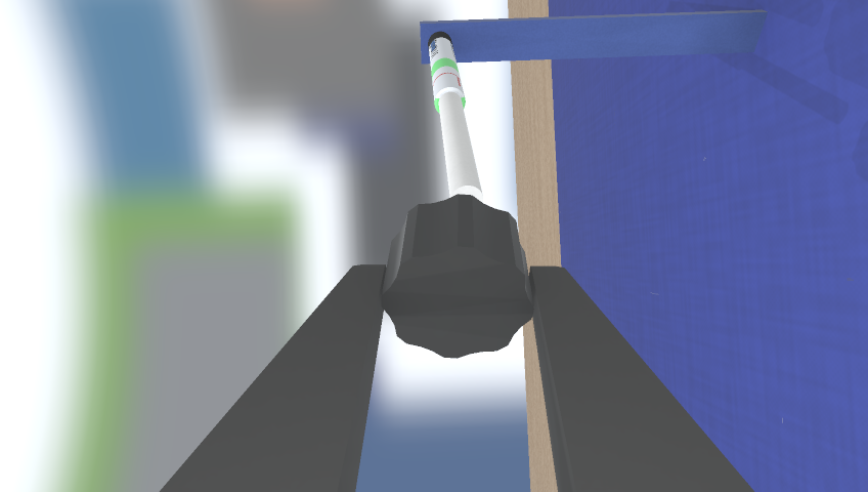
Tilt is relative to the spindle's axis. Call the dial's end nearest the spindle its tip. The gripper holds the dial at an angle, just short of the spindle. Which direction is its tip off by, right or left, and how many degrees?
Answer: Right, 5 degrees
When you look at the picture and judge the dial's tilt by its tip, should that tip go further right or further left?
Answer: The tip should go further left.
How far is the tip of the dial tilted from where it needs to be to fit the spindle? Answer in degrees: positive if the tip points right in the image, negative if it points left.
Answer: +5°
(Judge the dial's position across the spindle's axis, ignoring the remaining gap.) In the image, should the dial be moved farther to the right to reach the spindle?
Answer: Yes
